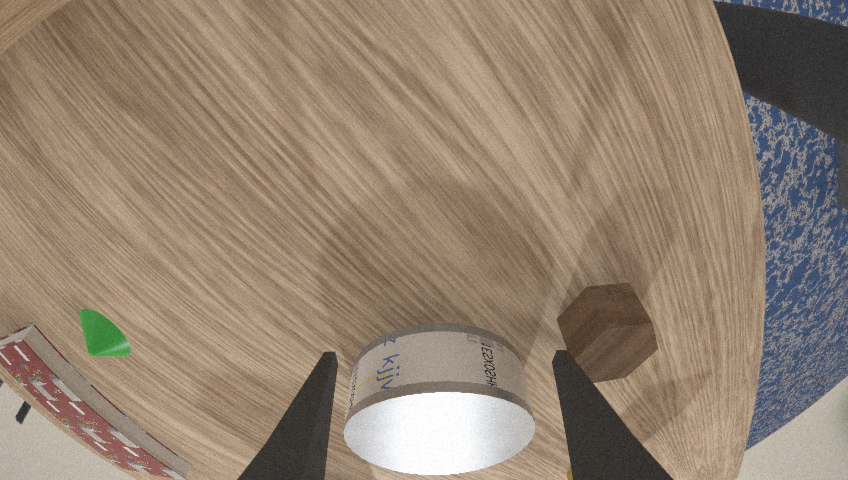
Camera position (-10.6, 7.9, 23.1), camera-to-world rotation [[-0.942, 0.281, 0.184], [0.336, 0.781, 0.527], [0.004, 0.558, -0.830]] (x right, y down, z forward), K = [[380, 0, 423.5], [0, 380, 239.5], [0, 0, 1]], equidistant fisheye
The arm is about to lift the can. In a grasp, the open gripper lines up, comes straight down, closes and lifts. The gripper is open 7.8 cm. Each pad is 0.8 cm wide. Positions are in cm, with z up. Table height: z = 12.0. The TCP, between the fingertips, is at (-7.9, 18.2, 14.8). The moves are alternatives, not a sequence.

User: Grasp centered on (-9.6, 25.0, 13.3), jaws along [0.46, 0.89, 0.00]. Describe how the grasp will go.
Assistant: It slips out as the fingers close.

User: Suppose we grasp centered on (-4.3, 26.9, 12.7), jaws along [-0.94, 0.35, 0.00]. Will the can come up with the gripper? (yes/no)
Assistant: no
